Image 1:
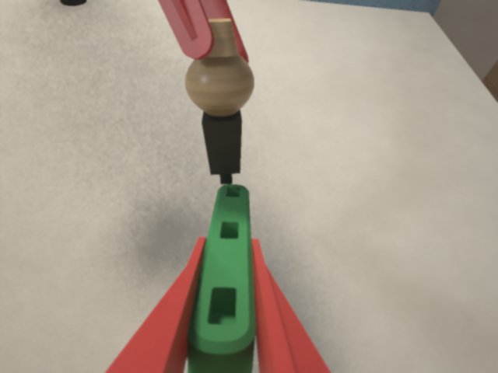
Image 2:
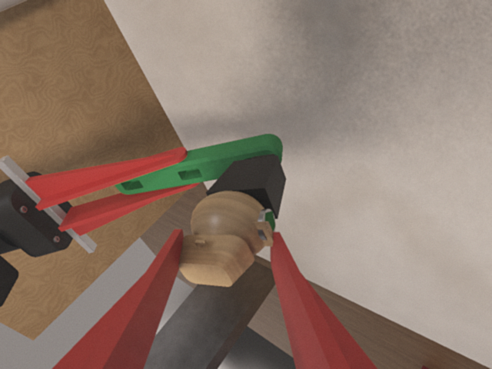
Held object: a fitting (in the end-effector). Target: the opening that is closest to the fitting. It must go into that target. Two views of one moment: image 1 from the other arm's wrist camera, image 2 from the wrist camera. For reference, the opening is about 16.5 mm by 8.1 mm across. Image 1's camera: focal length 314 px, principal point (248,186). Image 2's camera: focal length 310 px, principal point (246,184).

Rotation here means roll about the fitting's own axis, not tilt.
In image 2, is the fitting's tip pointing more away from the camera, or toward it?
Away

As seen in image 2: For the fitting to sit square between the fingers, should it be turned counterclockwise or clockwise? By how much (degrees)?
25.4 degrees clockwise
